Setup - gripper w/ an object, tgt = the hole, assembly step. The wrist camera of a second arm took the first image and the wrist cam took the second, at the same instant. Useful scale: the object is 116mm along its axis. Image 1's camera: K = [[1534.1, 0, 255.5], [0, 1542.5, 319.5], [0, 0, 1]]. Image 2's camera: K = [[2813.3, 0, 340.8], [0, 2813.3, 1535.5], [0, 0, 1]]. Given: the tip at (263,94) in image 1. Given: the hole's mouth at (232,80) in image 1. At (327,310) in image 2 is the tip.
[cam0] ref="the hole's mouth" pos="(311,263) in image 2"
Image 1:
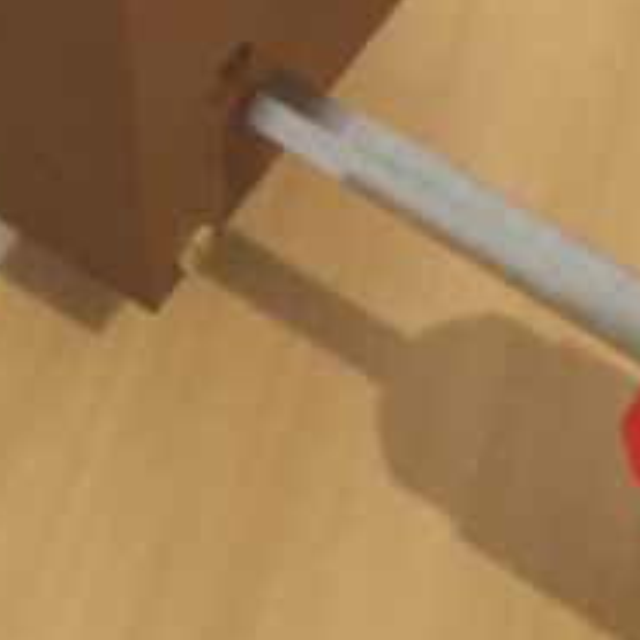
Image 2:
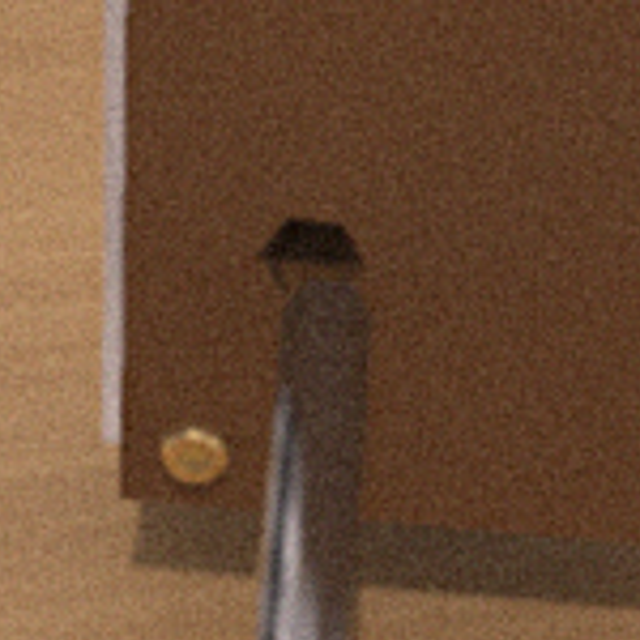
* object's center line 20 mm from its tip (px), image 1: (464,214)

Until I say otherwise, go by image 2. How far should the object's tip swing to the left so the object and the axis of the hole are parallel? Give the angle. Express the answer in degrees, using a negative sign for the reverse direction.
+1
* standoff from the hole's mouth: 2 mm

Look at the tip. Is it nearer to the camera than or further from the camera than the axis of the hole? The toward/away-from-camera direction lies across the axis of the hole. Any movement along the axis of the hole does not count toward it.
further

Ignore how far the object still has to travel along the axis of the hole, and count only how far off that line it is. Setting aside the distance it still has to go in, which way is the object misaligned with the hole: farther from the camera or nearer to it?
Farther
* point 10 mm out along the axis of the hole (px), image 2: (305,365)
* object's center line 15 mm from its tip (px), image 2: (314,470)
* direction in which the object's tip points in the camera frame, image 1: [-0.82, -0.52, 0.24]
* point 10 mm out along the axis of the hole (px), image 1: (333,136)

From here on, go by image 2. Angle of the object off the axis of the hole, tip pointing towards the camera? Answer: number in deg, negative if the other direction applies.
+1
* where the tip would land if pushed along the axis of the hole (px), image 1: (241,82)
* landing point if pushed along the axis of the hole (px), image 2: (329,288)
